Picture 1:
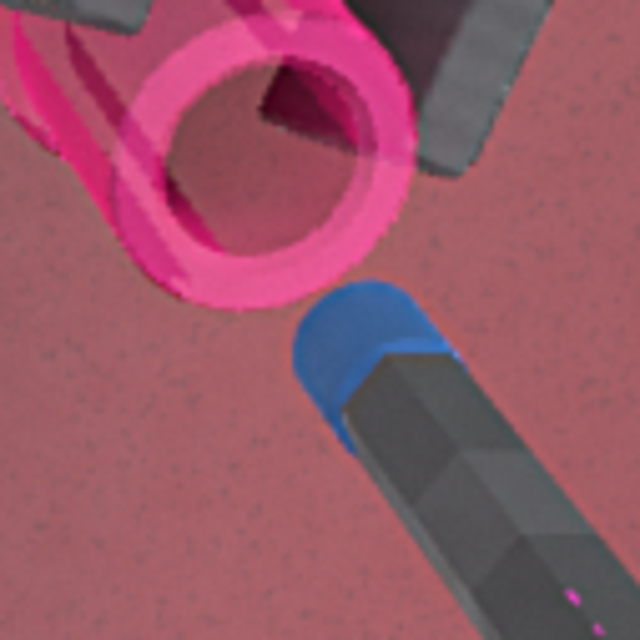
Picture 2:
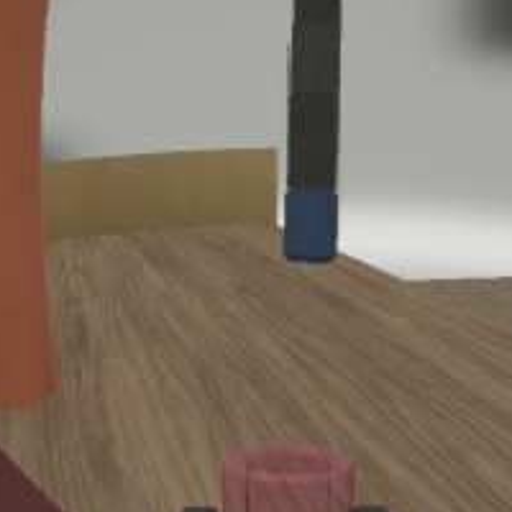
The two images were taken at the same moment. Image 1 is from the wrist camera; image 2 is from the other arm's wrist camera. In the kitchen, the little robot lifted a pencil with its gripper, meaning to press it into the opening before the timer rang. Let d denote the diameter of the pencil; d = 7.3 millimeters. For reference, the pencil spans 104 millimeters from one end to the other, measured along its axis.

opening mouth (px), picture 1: (264, 167)
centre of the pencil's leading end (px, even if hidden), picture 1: (353, 337)
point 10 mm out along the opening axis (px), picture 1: (307, 223)
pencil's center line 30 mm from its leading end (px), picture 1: (524, 567)
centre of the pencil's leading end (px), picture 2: (309, 262)
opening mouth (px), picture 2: (289, 459)
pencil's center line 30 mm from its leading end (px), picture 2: (316, 51)
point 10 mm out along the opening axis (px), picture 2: (291, 390)
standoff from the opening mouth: 27.7 mm
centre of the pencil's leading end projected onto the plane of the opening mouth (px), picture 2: (302, 457)
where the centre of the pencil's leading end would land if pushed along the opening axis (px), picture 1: (229, 170)
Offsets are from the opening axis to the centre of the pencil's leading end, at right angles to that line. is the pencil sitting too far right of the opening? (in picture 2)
yes
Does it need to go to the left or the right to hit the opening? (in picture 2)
left
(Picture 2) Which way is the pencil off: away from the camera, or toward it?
away
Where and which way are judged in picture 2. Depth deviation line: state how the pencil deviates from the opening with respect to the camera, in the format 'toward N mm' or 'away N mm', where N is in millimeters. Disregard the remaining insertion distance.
away 1.1 mm
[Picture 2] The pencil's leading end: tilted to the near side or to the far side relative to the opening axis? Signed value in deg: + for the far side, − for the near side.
0
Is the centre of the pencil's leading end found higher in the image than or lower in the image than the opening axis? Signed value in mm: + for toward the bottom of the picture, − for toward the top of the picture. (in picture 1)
+0.2
